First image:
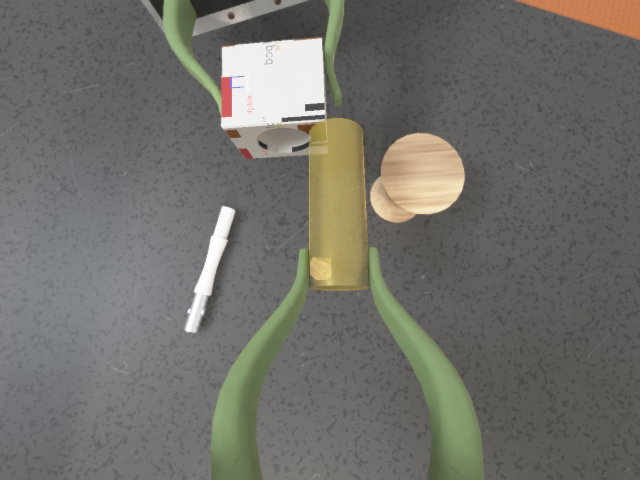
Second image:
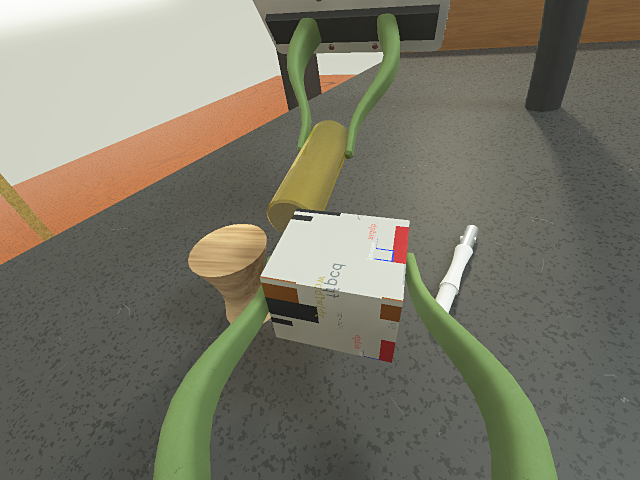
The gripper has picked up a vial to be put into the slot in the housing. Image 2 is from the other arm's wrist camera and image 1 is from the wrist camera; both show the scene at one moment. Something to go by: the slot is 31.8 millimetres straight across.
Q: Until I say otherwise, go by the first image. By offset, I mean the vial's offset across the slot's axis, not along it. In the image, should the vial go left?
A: Yes
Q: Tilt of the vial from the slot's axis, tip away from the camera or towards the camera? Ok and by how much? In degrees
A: away, 6 degrees
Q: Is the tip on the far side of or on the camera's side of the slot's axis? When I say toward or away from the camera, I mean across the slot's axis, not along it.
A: camera's side
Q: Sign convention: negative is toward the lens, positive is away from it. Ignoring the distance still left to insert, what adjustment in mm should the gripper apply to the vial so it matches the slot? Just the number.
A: 11.7
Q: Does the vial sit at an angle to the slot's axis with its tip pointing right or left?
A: right
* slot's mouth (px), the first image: (284,141)
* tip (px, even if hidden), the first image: (335,132)
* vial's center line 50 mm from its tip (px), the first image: (337,222)
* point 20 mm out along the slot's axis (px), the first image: (285,174)
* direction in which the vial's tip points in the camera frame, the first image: [0.00, -0.97, 0.26]
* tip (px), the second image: (291,221)
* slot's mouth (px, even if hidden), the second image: (345,243)
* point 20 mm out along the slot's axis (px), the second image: (352,220)
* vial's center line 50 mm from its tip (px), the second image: (317,166)
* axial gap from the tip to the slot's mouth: 1.6 mm
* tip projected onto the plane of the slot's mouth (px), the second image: (290,223)
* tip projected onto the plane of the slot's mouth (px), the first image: (335,129)
